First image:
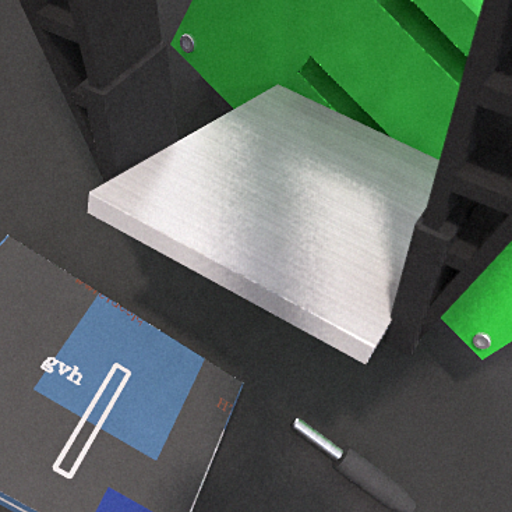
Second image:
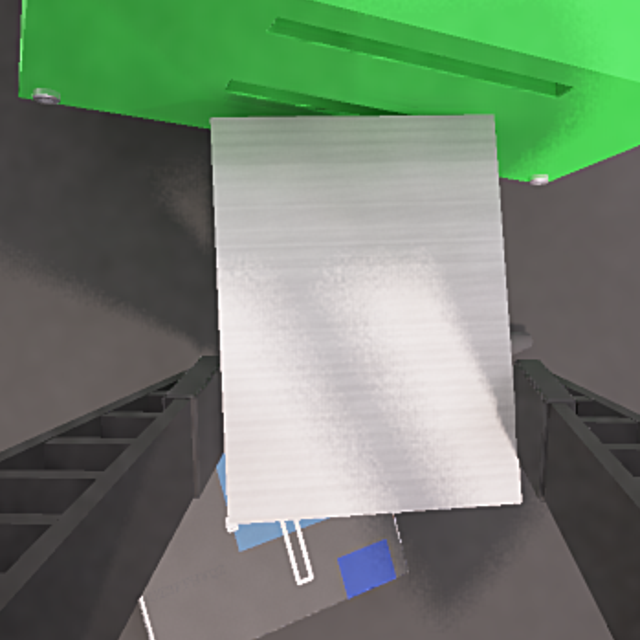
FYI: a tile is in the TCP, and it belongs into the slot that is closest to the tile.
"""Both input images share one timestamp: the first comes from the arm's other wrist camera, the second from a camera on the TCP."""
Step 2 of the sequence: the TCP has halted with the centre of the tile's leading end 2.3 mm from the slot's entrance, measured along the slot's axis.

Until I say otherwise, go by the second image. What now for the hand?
Swing the tile's rear end 4.0° to the left, pivoting on its leading end. Roll it 19.1° clockwise, as seen from its rear end. Move the tile 3 mm to the right and 2 mm away from the viewer. Then slide it straight in.
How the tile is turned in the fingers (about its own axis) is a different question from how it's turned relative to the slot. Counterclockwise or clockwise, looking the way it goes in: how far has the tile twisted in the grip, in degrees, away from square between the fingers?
clockwise, 5.9 degrees
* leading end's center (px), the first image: (371, 137)
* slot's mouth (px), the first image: (382, 144)
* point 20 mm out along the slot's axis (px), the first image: (354, 166)
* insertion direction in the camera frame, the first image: [0.51, -0.50, 0.70]
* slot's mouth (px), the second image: (367, 112)
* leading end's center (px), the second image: (354, 119)
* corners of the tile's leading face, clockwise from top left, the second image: (210, 116), (494, 113), (488, 122), (212, 125)
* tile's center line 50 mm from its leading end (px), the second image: (366, 336)
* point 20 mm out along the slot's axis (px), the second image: (366, 198)
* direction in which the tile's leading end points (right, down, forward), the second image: [-0.06, -1.00, 0.07]
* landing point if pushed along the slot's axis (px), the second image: (354, 109)
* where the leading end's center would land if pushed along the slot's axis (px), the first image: (374, 134)
